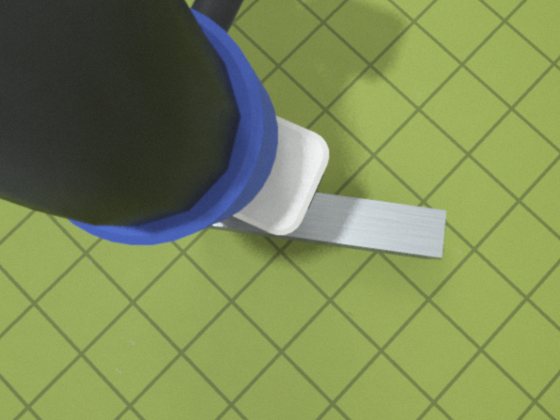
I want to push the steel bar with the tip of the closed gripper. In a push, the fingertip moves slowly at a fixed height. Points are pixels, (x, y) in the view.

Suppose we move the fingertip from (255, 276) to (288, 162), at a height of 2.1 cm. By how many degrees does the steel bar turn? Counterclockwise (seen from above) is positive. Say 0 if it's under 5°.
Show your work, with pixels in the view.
In the view, it goes mostly up.
The center of mass is at (317, 219).
The push's line passes left of the center of mass.
Pushing up, left of the center of mass, turns it clockwise.
Answer: -39
